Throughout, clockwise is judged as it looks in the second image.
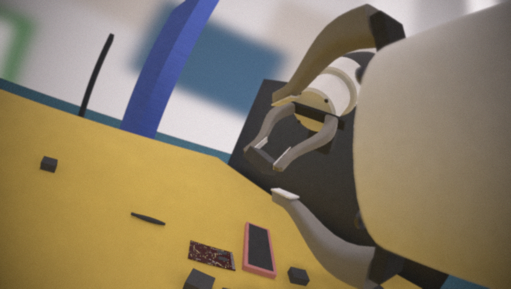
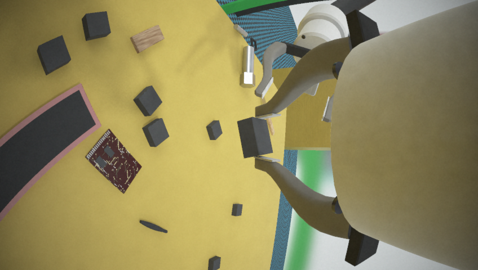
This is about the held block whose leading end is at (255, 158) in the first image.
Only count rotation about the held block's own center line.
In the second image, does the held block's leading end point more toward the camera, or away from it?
away
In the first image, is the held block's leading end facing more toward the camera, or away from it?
toward
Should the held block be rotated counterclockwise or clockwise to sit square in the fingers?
clockwise
